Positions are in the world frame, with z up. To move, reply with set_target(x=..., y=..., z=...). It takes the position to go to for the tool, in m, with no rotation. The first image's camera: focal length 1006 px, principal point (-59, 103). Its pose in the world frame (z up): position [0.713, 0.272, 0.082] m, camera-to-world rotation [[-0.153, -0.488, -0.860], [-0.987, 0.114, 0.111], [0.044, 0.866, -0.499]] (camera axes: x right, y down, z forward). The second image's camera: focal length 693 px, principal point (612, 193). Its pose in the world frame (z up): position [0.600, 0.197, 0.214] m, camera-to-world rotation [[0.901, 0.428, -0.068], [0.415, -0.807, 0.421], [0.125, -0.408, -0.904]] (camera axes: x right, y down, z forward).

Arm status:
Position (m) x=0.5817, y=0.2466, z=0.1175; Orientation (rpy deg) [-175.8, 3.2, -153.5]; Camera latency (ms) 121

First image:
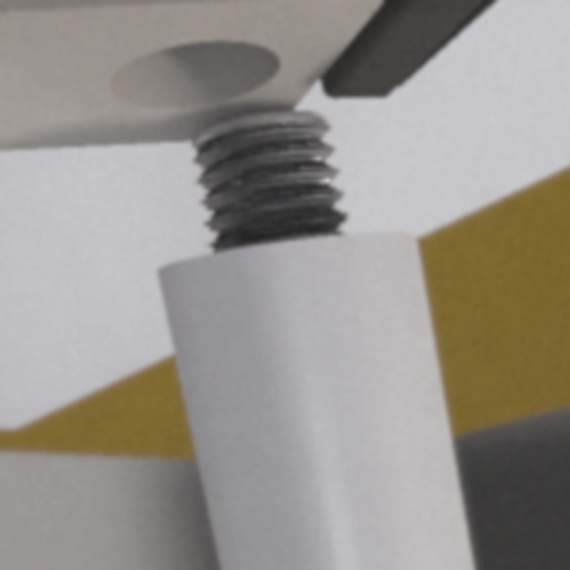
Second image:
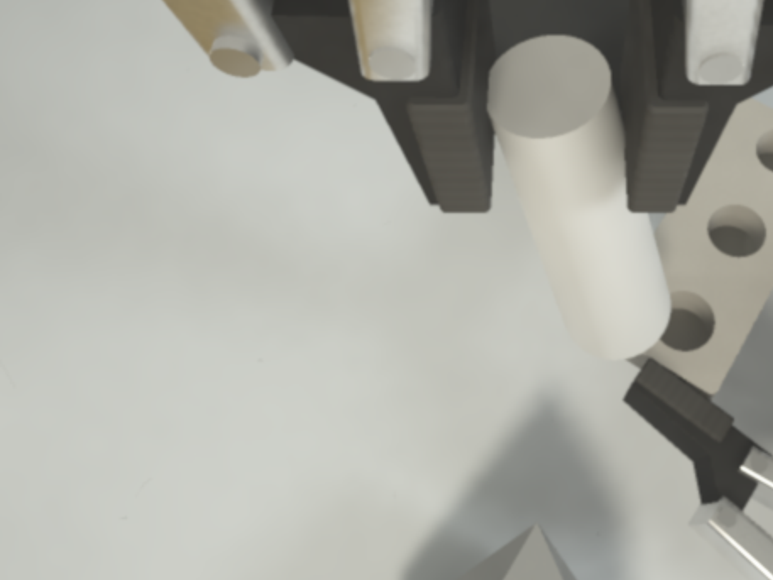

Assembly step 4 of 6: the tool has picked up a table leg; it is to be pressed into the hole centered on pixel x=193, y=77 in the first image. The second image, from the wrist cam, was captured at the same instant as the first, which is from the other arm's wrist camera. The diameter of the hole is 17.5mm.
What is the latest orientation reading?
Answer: [-175.8, 3.2, -153.5]
